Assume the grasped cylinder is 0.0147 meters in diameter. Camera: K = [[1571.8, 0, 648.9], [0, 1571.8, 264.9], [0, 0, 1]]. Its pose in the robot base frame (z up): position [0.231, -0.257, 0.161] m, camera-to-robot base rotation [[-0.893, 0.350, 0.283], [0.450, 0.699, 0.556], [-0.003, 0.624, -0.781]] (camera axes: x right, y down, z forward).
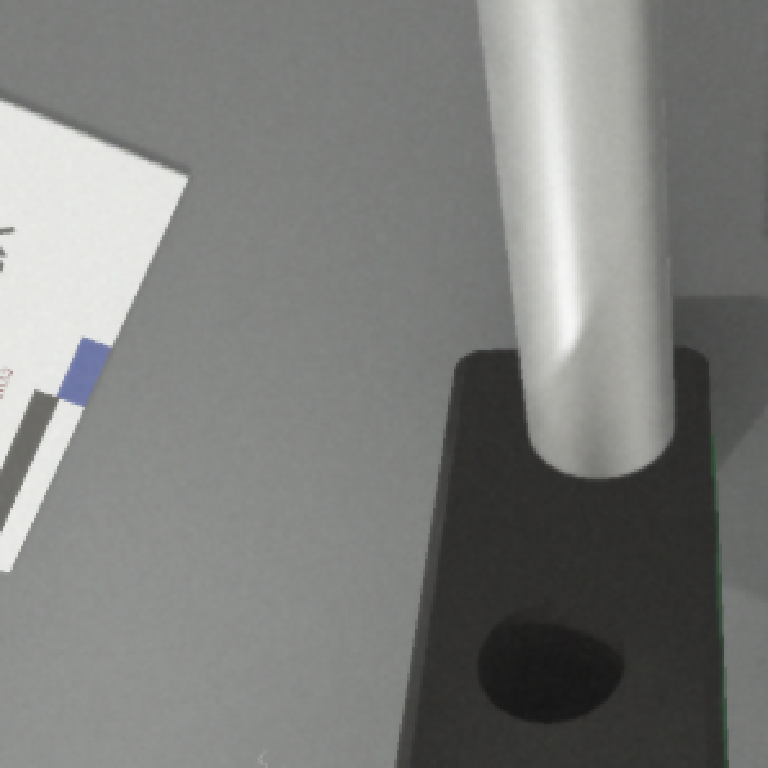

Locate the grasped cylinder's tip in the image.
(601, 423)

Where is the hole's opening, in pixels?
(551, 660)

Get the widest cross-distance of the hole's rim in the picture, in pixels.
149

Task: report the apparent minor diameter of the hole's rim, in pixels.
120

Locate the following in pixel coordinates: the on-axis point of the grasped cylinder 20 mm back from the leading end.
(590, 272)

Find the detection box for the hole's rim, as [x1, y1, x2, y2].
[477, 602, 625, 723]

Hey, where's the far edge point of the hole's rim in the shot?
(547, 602)

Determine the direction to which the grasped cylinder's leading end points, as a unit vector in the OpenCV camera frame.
[0.03, 0.76, 0.65]

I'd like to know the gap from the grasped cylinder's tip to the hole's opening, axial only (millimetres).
19

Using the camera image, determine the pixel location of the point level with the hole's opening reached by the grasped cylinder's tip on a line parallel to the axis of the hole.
(609, 547)

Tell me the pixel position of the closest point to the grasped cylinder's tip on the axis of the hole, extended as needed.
(538, 535)

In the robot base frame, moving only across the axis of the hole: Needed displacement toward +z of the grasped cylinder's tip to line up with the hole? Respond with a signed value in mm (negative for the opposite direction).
+15

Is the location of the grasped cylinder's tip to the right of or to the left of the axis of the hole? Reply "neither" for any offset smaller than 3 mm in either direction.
right

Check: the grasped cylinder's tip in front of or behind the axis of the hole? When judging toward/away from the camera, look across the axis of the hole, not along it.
behind

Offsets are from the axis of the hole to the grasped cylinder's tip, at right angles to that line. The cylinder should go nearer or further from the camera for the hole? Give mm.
Nearer, 14 mm.

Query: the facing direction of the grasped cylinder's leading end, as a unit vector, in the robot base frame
[0.42, 0.91, -0.04]

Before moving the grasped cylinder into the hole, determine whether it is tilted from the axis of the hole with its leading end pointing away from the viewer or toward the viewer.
away

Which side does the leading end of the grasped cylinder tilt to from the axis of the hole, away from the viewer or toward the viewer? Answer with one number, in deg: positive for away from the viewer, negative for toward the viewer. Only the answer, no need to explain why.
+2.1

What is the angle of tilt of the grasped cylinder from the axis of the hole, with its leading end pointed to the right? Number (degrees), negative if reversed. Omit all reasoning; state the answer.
+0.6

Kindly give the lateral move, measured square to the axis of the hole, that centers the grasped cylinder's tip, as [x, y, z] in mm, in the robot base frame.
[5.0, -2.3, 14.7]
